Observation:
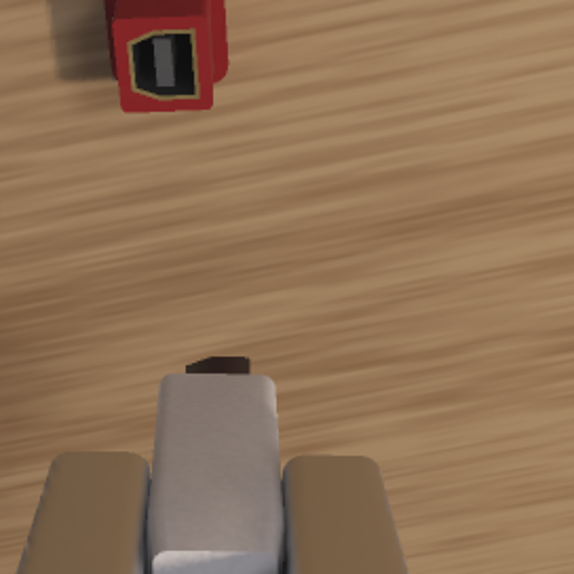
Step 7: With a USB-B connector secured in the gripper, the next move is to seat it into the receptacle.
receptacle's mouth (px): [163, 65]
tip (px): [217, 387]
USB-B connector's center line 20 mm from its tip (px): [216, 464]
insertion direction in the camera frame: [-0.06, -0.59, 0.80]
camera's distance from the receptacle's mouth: 21.6 cm
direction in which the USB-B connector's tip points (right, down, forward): [-0.06, -0.45, 0.89]
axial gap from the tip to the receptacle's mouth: 42.2 mm
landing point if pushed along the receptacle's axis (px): [218, 217]
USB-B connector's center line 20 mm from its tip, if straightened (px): [216, 491]
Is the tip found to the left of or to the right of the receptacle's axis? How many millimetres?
8.1 mm right
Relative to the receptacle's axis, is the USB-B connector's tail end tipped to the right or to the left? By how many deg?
0.4 deg left
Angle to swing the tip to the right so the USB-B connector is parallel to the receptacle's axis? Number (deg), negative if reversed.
-0.4
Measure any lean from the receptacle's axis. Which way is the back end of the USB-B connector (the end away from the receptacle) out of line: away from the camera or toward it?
Toward it
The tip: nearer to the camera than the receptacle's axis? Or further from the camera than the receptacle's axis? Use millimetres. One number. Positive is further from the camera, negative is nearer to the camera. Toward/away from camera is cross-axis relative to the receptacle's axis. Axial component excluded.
21.3
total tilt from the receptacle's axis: 9.8 deg
